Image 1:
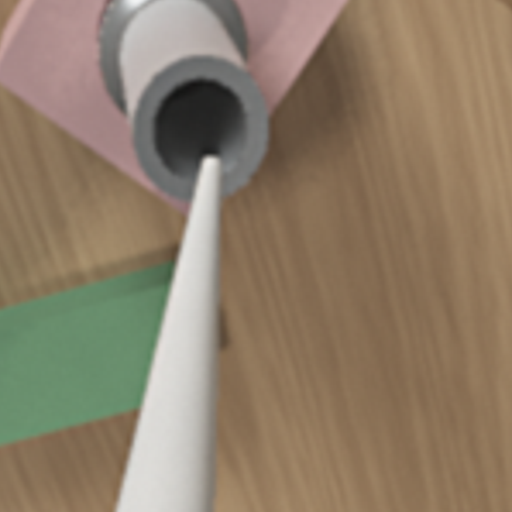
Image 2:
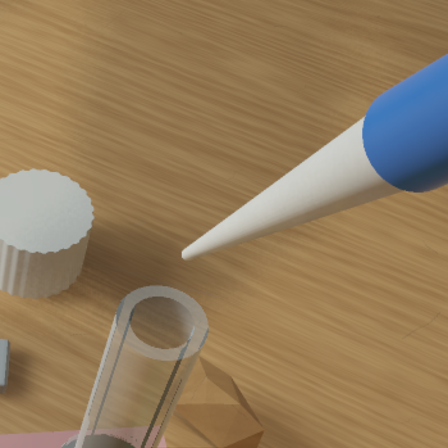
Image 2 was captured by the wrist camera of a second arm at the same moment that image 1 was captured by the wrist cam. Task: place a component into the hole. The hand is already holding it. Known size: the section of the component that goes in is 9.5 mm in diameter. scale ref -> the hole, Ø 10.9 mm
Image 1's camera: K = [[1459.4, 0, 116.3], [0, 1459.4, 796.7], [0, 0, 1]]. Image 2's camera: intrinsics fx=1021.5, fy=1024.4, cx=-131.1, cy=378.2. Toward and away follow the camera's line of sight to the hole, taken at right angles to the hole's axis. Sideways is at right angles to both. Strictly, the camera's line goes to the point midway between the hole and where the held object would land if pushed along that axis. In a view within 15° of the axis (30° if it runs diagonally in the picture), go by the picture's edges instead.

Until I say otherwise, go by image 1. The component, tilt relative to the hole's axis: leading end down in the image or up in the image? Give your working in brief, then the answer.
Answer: Leading end at (212, 165)
30 mm back along its center line: (184, 377)
If it were straight, that would be at (238, 240)
The difference has a component of 147.6 px down in the image
At about 11.26 px/mm, that's 147.6 / 11.26 = 13.1 mm
Its rear end leans asin(13.1 / 30) = 26° that way, so its leading end points up in the image
Final answer: up
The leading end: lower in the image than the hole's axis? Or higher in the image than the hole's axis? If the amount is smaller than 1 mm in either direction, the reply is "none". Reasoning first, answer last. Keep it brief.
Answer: Leading end at (212, 165), hole at (200, 130)
Gap along the axis ≈ 18.3 mm
Pushed straight in, it lands at (200, 130)
Its miss has a component of 0.1 px up in the image
Scale that way ≈ 9.53 px/mm
Offset = 0.1 / 9.53 = 0.0 mm
Final answer: none
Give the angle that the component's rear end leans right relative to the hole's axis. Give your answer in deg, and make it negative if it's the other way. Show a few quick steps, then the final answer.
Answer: Leading end at (212, 165)
30 mm back along its center line: (184, 377)
If it were straight, that would be at (238, 240)
The difference has a component of 45.6 px left
At about 11.12 px/mm, that's 45.6 / 11.12 = 4.1 mm
Its rear end leans asin(4.1 / 30) = 8° that way, so its leading end points right
Final answer: -8
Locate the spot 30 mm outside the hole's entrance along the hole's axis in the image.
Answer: (221, 191)
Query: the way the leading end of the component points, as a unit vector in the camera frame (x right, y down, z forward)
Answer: [0.12, -0.87, 0.48]
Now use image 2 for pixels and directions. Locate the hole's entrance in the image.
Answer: (161, 322)
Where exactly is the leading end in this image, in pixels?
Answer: (187, 254)
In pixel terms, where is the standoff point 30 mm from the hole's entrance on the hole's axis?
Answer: (206, 203)
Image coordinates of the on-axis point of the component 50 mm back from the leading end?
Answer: (389, 150)
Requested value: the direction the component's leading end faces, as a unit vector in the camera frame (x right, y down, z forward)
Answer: [-0.13, 0.10, 0.99]
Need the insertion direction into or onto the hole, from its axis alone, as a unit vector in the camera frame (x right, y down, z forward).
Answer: [0.03, 0.53, 0.85]
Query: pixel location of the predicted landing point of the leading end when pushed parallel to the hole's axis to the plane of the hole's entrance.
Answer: (161, 322)
